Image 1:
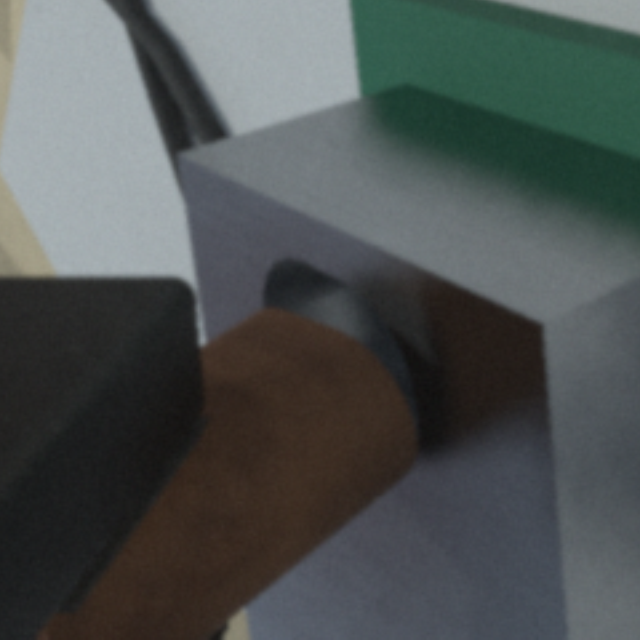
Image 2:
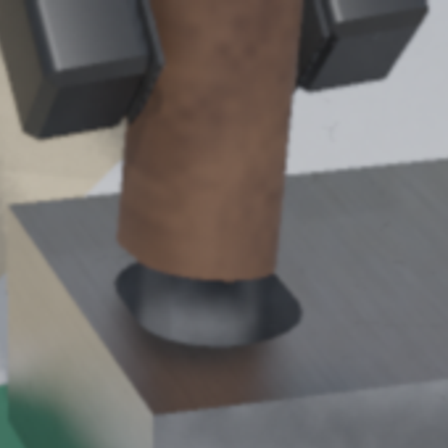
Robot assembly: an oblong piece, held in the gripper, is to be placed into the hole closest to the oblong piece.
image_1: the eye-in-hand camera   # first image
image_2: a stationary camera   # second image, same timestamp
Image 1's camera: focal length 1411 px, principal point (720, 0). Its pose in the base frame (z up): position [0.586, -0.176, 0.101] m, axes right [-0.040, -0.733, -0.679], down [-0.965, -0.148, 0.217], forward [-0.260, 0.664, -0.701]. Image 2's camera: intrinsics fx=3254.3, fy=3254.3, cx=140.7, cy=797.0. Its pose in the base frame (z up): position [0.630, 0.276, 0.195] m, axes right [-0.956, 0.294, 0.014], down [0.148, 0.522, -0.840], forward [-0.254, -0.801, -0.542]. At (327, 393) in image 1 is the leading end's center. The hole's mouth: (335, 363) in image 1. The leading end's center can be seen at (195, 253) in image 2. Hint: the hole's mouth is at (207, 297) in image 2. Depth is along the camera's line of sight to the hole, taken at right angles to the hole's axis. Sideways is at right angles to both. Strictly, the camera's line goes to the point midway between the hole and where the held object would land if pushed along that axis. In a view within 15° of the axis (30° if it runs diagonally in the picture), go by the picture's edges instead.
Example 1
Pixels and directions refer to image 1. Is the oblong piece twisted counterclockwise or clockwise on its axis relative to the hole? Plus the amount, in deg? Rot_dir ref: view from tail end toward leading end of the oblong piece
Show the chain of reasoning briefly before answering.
Across its leading end, its midline runs from (308, 318) to (346, 466)
Matched to the hole, that would run from (309, 318) to (345, 465)
So it's rolled about 1° counterclockwise
Answer: Counterclockwise, 1°
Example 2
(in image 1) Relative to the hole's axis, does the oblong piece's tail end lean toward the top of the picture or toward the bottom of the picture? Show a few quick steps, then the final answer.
Leading end at (327, 393)
10 mm back along its center line: (241, 455)
If it were straight, that would be at (231, 439)
The difference has a component of 18.6 px toward the bottom of the picture
At about 11.23 px/mm, that's 18.6 / 11.23 = 1.7 mm
Its tail end leans asin(1.7 / 10) = 10° that way, so its leading end points toward the top of the picture
Answer: Down
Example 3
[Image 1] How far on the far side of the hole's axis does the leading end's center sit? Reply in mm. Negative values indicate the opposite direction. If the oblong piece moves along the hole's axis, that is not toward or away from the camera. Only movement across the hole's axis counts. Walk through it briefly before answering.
Image 1: leading end at (327, 393), hole at (335, 363)
Image 2: leading end at (195, 253), hole at (207, 297)
Let g be the gap along the axis, d the offset away from image 1's camera, and s the offset downward in image 1
s ≈ 2.3 mm
In image 1 it looks 1.6 mm out along the axis: 0.9 g + 0.43 d = 1.6
In image 2 it looks -1.5 mm across the axis (right is positive): 0.77 d + 0.64 s = -1.5
Solving: g = 3.6 mm, d = -3.9 mm
Answer: -3.9
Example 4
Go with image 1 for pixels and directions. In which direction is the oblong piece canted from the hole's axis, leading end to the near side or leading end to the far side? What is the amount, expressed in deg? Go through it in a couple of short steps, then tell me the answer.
Leading end at (327, 393)
10 mm back along its center line: (241, 455)
If it were straight, that would be at (231, 439)
The difference has a component of 2.5 px to the near side
At about 4.38 px/mm, that's 2.5 / 4.38 = 0.6 mm
Its tail end leans asin(0.6 / 10) = 3° that way, so its leading end points to the far side
Answer: Far side, 3°
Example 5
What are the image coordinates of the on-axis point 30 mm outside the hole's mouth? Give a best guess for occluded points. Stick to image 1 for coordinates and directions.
(25, 505)
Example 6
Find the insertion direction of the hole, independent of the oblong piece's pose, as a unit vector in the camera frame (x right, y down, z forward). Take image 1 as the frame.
[0.68, -0.22, 0.70]
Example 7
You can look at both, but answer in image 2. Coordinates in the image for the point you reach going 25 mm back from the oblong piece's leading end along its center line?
(214, 41)
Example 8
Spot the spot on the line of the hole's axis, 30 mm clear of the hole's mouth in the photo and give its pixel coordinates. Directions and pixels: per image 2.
(214, 52)
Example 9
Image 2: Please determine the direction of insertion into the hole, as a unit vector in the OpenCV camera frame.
[-0.01, 0.84, 0.54]
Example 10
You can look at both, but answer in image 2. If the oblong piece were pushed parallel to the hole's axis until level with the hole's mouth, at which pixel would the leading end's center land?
(195, 282)
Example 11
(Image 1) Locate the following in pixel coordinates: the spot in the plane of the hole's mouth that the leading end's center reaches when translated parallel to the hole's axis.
(361, 378)
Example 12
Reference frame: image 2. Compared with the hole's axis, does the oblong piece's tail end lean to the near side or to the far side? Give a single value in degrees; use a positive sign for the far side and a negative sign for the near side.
9
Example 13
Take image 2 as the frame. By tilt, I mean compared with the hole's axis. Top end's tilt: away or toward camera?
away
